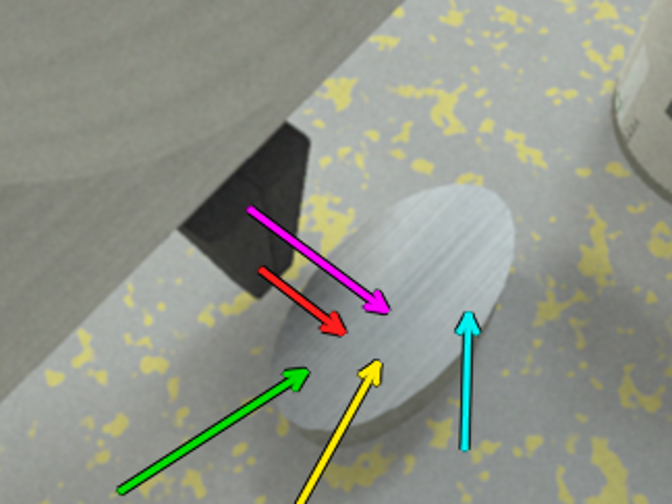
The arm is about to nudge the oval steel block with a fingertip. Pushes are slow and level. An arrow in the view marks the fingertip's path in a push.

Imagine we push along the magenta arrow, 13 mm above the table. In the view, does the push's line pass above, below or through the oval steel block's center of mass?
Through it

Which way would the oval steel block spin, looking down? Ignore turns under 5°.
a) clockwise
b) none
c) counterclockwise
b
